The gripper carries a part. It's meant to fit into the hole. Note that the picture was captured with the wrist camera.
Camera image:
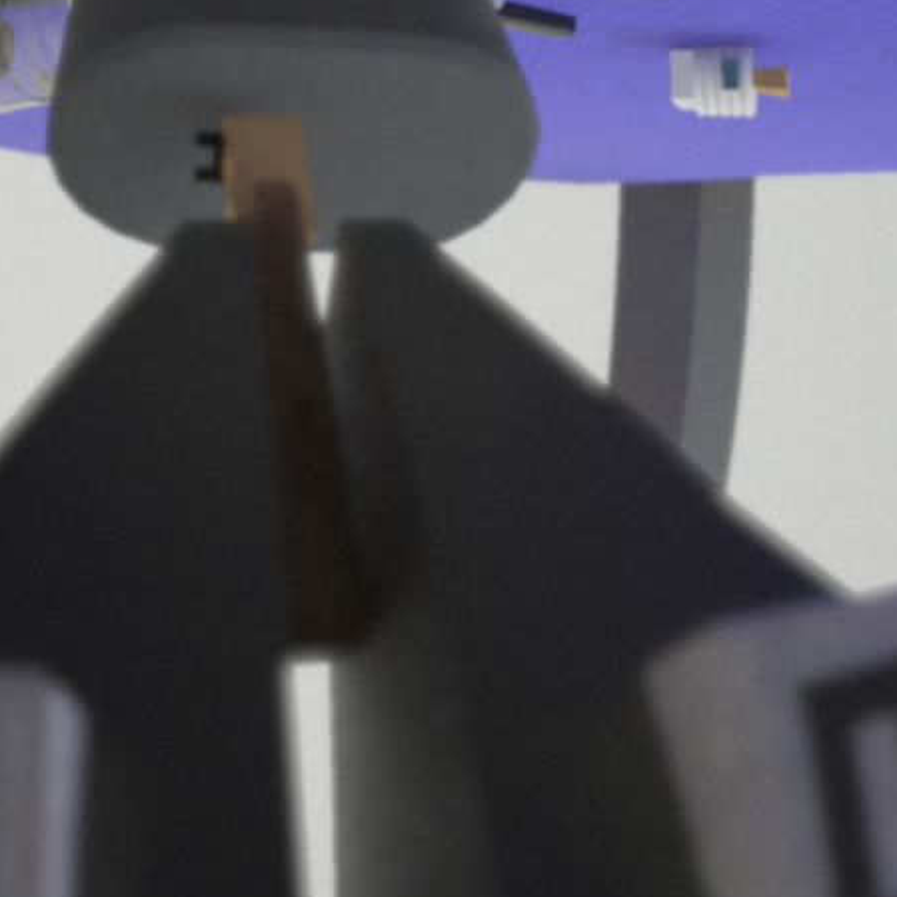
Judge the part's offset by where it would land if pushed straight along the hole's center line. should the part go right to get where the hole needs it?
no
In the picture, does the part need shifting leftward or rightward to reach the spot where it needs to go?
It needs shifting leftward.
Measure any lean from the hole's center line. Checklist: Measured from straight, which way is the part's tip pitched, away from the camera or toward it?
The tip is pitched 9° toward the camera.
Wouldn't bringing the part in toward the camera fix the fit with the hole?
No
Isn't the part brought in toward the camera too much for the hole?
Yes
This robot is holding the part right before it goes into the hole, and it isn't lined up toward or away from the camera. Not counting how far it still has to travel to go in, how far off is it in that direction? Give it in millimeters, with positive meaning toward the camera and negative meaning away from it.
+4.4 mm
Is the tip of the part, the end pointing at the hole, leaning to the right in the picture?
No
